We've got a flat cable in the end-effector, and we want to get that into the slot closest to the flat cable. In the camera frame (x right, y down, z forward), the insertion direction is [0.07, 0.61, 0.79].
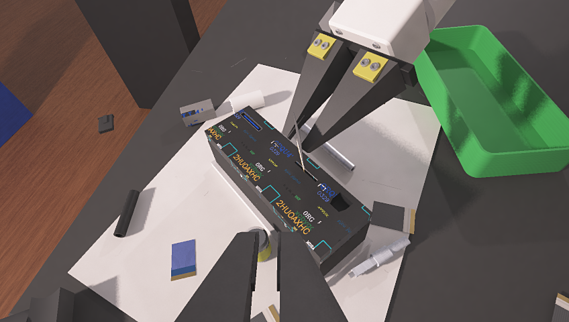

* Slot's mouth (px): [305, 171]
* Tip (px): [301, 159]
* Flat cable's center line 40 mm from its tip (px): [297, 125]
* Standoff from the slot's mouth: 24 mm
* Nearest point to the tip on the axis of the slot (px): [305, 153]
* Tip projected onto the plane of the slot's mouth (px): [301, 176]
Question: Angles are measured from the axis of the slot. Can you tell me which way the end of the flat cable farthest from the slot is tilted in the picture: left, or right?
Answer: Left
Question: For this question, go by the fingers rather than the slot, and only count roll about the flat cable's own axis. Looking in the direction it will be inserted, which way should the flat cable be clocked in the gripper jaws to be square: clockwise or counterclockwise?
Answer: Counterclockwise
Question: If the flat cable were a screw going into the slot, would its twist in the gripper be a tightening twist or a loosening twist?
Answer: It would be a tightening twist of 31 degrees.
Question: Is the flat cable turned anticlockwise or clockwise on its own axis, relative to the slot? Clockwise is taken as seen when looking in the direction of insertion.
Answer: Clockwise
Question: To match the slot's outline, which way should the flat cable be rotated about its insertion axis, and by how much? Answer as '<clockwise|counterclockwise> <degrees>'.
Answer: counterclockwise 30
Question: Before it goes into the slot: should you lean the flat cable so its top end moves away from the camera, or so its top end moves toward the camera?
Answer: away
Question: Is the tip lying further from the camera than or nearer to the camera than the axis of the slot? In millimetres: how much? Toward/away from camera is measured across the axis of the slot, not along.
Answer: Nearer, 5 mm
